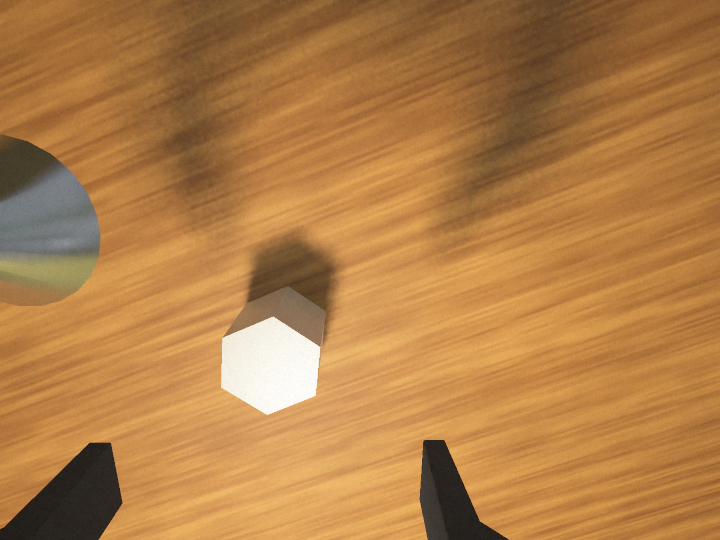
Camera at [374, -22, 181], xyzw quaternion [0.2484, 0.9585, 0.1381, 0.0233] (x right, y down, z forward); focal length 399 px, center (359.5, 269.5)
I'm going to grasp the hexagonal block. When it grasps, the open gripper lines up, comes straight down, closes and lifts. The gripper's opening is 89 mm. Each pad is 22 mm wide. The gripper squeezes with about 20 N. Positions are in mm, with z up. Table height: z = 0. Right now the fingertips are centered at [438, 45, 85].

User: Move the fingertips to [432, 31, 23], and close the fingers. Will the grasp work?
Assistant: Yes
